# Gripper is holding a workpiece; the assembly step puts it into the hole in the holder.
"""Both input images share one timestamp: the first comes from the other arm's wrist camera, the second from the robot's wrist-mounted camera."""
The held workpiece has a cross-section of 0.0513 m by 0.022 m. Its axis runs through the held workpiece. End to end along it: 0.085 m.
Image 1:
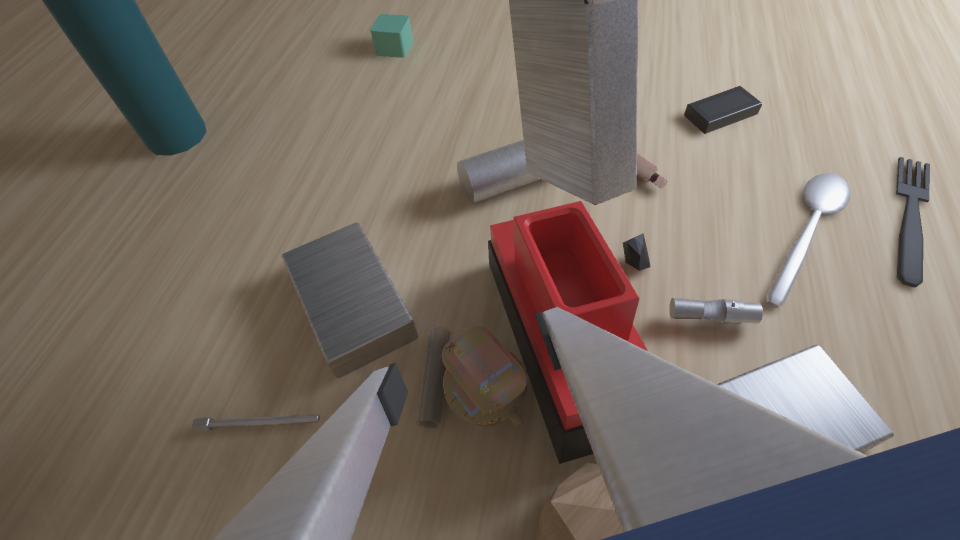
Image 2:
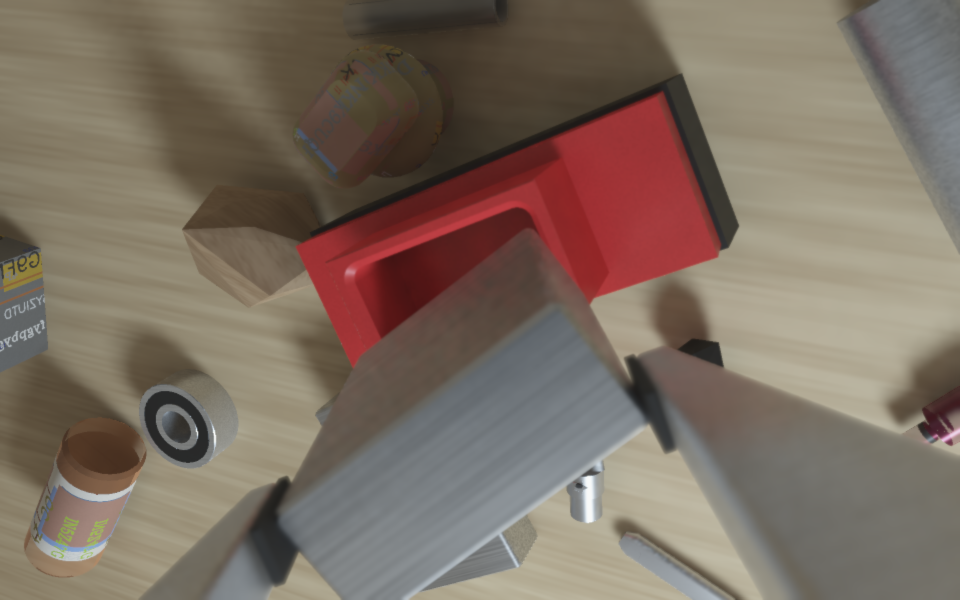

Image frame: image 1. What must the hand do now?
Swing the workpiece's rear end 8 degrees right and 17 degrees to the near side, pivoting on its tip. Twist it 15 degrees clockwise, as seen from its rear end. Move the workpiece 15 mm to the near side. Then guide it straight in.
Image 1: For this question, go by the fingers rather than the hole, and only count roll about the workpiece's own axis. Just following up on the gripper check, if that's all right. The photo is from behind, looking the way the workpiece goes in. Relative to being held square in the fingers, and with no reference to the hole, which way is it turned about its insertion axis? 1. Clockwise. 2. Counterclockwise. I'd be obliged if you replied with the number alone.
2
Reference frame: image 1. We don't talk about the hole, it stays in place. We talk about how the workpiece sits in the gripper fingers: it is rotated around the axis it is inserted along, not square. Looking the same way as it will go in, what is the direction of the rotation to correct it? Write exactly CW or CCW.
CW
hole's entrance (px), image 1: [571, 253]
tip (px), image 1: [577, 180]
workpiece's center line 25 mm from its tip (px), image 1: [574, 124]
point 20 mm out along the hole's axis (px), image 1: [574, 222]
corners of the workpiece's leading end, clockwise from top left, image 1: [527, 172], [563, 160], [635, 189], [595, 205]
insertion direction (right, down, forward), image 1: [0.07, 0.65, 0.76]
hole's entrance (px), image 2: [450, 284]
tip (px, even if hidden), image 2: [470, 329]
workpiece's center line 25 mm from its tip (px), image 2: [468, 358]
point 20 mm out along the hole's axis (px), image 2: [424, 308]
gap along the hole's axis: 30 mm
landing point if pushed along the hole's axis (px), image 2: [506, 290]
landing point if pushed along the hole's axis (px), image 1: [573, 229]
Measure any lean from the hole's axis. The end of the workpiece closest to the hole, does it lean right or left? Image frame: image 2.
It leans left.
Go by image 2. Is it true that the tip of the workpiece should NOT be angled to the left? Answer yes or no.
yes
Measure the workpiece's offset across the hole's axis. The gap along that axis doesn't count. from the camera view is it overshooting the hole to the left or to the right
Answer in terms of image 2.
to the right
